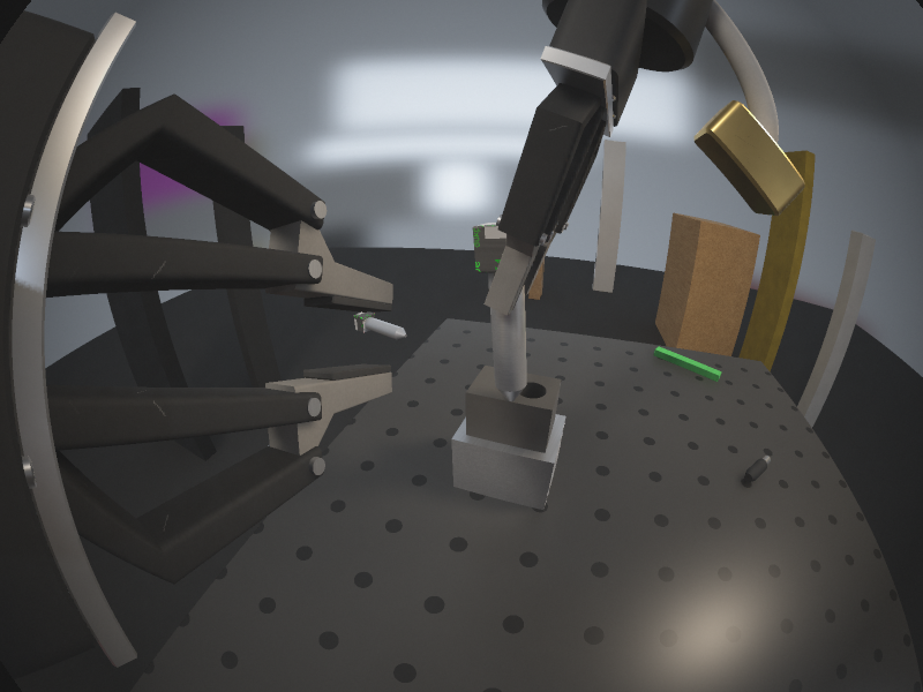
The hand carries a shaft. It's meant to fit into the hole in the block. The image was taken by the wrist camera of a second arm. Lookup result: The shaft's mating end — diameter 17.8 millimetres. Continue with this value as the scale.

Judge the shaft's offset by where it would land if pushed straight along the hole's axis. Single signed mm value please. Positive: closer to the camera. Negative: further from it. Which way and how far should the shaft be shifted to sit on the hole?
-15
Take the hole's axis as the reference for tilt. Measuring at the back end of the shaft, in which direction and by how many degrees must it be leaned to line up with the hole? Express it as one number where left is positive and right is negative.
-5.4°
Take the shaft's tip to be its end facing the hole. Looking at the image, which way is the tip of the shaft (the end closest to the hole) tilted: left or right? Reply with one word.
right
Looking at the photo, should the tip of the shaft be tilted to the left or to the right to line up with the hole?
To the left.
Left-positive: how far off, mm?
11 mm
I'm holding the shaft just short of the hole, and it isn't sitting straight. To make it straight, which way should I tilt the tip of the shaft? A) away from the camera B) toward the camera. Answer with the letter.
A
